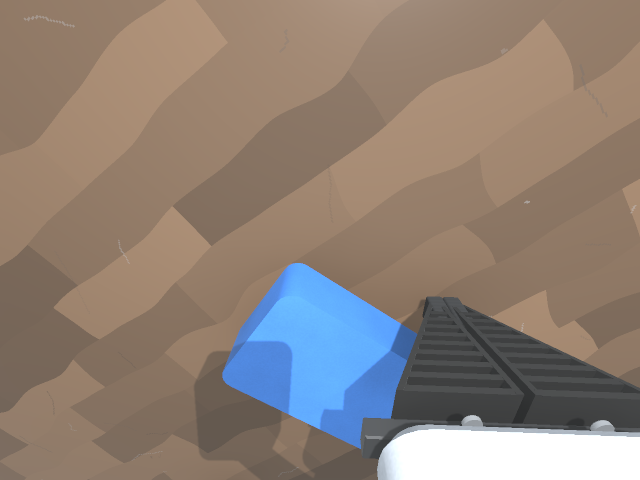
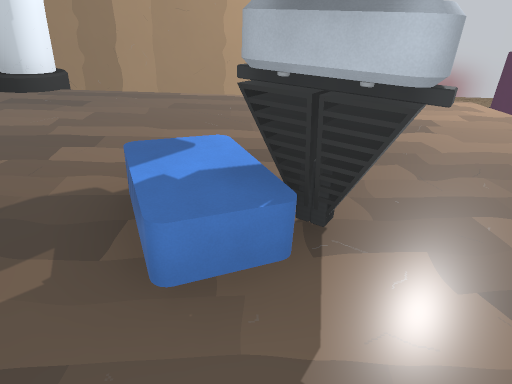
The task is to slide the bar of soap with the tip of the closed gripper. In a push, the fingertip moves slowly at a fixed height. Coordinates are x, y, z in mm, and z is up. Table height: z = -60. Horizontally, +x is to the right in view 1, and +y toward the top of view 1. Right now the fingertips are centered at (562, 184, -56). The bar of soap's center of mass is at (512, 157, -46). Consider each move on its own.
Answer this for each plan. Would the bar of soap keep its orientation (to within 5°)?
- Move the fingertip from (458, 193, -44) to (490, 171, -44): Yes.
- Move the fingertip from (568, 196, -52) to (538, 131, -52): No.
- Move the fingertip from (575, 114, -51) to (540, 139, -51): Yes.
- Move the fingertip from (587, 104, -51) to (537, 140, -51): Yes.
